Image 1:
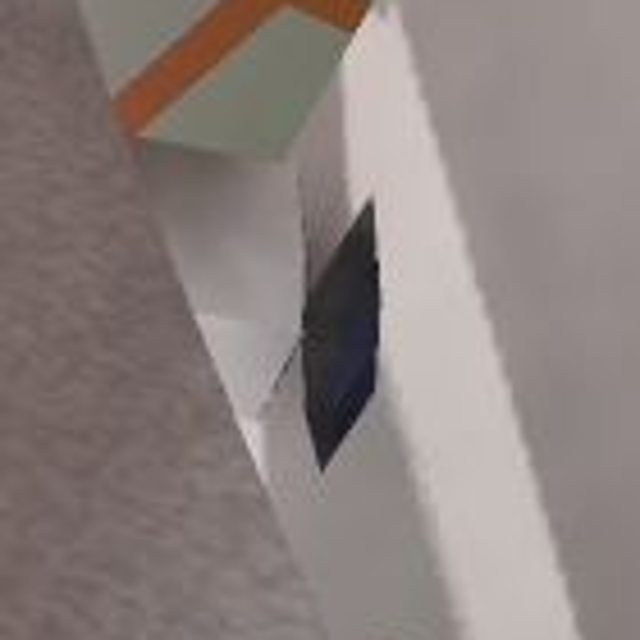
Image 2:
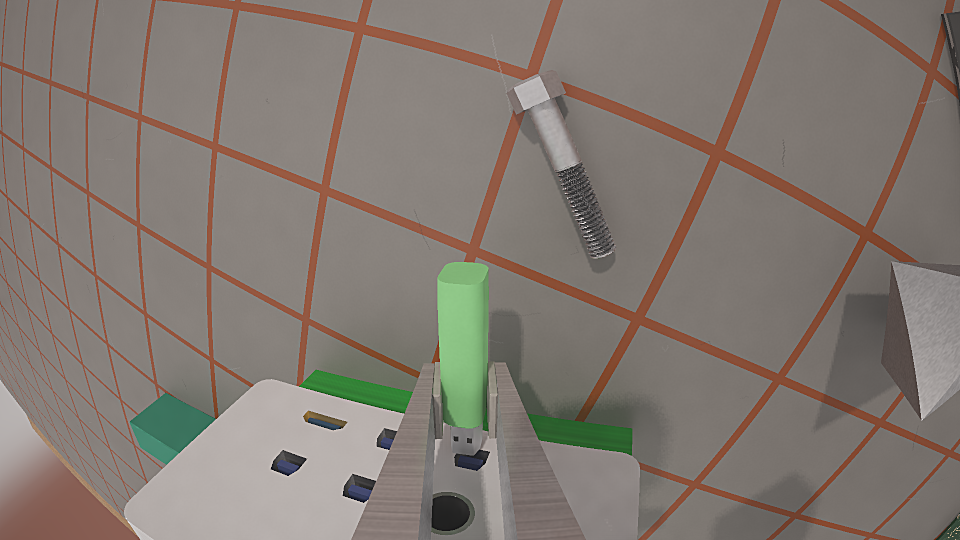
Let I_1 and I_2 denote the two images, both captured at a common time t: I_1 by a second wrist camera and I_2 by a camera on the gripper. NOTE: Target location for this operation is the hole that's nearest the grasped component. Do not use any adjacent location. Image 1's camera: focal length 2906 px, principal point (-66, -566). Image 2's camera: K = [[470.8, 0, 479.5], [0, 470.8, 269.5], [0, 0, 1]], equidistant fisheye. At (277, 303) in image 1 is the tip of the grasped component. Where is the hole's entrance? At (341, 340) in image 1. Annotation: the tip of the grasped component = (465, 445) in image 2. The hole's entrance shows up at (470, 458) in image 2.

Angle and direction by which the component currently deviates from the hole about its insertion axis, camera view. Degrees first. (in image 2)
6° counterclockwise
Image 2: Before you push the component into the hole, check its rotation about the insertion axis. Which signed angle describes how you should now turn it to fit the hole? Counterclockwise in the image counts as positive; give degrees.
-6°
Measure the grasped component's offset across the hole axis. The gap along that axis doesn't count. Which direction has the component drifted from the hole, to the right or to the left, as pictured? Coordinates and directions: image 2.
It has drifted to the left.
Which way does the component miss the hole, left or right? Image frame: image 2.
left
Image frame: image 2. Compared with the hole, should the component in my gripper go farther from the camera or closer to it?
It should go closer to the camera.
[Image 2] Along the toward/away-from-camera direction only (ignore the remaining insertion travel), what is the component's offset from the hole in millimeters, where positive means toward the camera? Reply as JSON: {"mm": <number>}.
{"mm": -3.2}
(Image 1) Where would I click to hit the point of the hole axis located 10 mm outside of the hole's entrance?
(97, 294)
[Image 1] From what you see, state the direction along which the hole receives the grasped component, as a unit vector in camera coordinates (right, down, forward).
[0.97, 0.22, 0.13]
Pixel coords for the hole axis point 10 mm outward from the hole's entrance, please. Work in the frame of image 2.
(470, 431)
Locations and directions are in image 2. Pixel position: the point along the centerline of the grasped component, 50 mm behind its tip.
(463, 277)
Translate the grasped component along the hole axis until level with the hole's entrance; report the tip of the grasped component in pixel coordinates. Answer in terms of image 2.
(465, 450)
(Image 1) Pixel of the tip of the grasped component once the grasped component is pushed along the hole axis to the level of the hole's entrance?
(319, 311)
